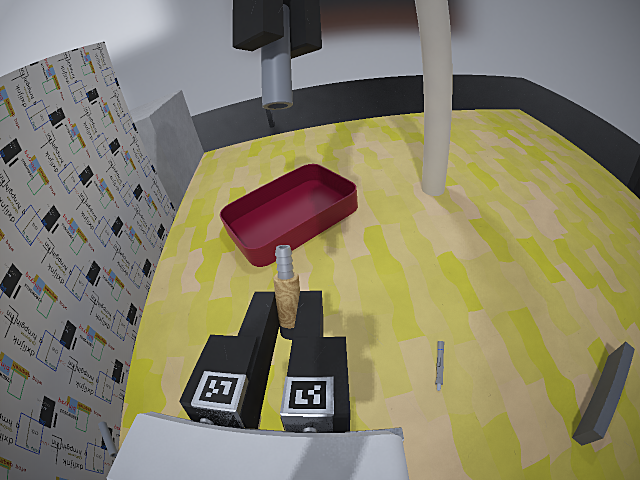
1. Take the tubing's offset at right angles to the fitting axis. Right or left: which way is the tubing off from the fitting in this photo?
It's off to the right.
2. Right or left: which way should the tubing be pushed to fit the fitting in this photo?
It should be pushed to the left.
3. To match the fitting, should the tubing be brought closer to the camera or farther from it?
Farther
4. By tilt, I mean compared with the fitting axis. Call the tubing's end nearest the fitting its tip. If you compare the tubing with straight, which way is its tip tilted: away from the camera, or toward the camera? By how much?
Toward the camera, 5 degrees
